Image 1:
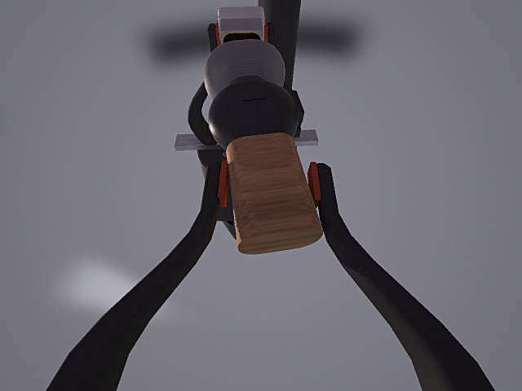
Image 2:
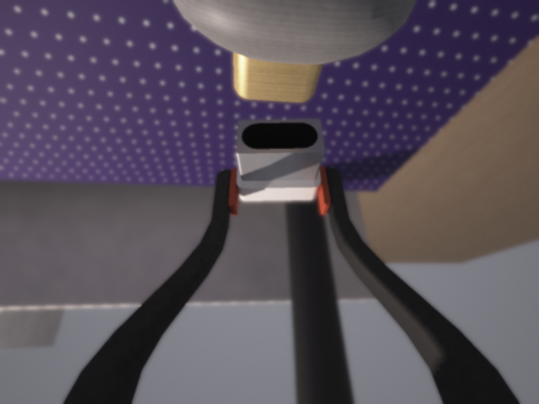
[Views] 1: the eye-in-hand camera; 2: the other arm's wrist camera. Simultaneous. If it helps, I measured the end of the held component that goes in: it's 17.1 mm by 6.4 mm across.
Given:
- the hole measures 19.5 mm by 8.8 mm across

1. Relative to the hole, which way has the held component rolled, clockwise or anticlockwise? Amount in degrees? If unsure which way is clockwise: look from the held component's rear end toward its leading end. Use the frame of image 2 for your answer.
0 degrees
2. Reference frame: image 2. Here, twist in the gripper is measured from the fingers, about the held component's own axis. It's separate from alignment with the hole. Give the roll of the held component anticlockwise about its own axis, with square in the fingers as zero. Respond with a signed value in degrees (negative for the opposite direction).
0
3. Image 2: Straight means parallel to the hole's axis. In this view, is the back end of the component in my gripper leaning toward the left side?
No
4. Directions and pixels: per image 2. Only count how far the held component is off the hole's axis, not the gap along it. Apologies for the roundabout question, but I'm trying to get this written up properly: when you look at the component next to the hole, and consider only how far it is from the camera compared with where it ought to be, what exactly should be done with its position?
Move it closer to the camera
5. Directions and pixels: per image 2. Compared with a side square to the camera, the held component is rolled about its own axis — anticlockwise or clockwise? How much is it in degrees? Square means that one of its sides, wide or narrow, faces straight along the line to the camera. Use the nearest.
7 degrees anticlockwise
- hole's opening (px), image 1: (242, 42)
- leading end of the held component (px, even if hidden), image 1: (239, 52)
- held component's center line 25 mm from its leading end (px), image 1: (246, 83)
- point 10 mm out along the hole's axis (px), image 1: (242, 52)
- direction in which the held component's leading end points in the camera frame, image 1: [-0.15, -0.84, 0.52]
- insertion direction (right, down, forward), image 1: [-0.05, -0.85, 0.53]
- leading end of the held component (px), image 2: (274, 91)
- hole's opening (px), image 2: (279, 135)
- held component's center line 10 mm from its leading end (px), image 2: (280, 44)
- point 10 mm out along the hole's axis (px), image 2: (280, 104)
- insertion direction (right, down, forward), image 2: [0.02, 0.46, 0.89]
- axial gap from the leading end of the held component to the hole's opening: 12.4 mm
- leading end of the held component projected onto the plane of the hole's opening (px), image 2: (273, 131)
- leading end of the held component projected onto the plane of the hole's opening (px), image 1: (239, 39)
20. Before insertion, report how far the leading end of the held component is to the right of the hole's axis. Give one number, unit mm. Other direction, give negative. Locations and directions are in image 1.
-1.5
